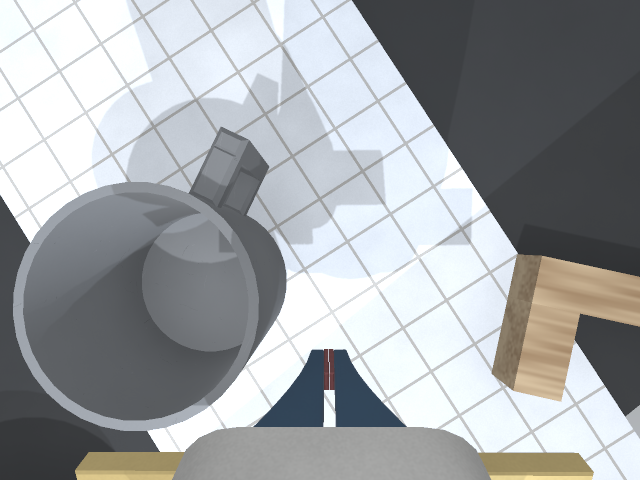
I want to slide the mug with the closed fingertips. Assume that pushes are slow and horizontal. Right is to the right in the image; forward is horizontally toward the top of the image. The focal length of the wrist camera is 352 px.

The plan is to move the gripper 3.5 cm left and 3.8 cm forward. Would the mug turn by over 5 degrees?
Yes.
